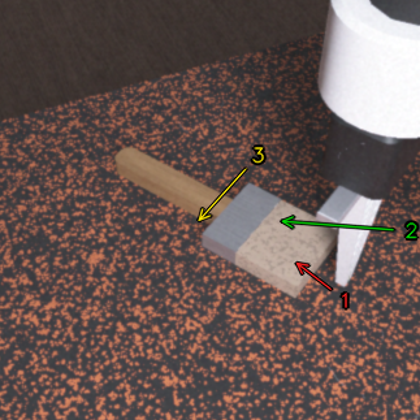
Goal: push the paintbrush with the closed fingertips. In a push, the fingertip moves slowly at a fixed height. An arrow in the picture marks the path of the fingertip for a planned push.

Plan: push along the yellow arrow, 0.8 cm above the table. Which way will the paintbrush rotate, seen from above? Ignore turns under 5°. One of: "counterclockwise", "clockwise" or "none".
counterclockwise
